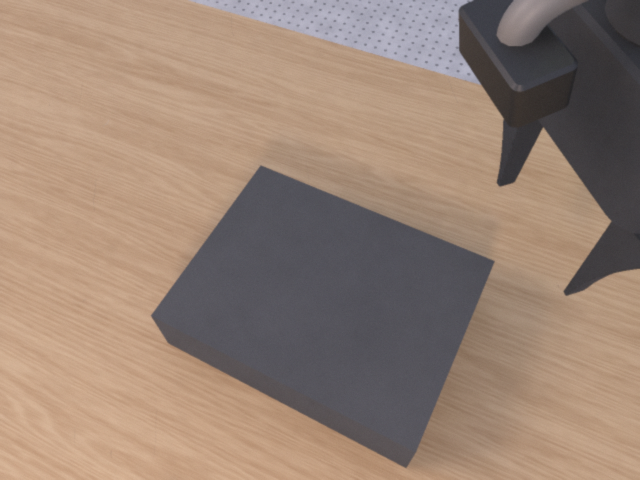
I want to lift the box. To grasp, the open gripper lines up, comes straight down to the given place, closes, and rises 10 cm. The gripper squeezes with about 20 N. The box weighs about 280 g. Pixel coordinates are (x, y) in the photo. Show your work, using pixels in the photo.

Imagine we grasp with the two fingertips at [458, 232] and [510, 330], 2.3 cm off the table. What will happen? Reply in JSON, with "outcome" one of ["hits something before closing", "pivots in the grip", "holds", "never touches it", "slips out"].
Way in: clear.
The fingers overlap it by 2.3 cm from their tips.
They meet a corner or a slope.
That's too steep for friction to hold.
Answer: {"outcome": "slips out"}
